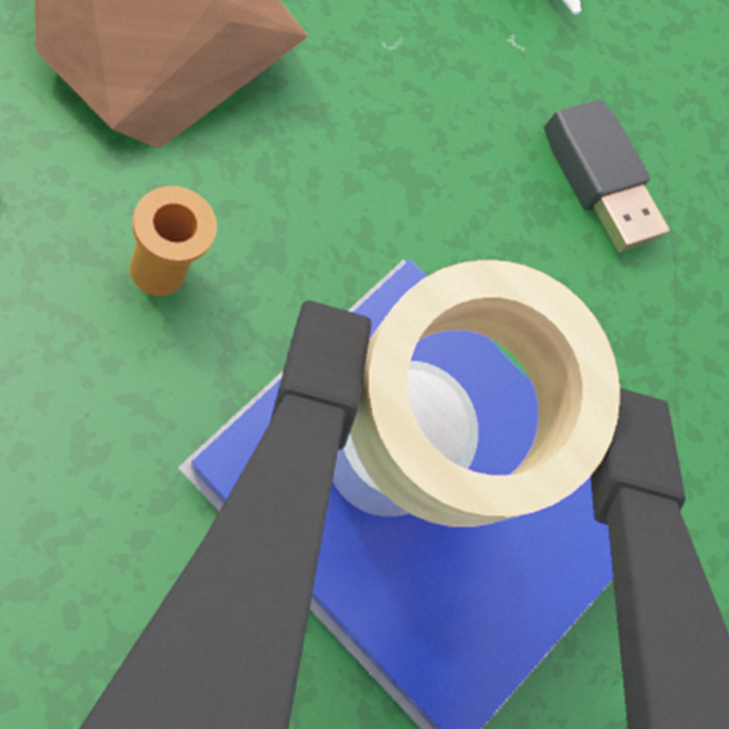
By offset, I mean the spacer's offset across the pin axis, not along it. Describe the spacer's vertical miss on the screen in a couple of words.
Too far down

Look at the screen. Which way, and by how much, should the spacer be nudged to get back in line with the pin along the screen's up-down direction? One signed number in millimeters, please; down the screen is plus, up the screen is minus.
-0.8 mm

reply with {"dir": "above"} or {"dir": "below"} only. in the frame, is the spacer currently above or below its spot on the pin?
{"dir": "below"}

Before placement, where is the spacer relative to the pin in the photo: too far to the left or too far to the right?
It's too far to the right.

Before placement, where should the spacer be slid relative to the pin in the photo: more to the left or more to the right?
It should be slid more to the left.

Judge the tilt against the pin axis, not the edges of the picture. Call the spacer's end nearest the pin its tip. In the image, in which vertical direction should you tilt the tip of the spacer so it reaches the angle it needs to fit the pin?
Down
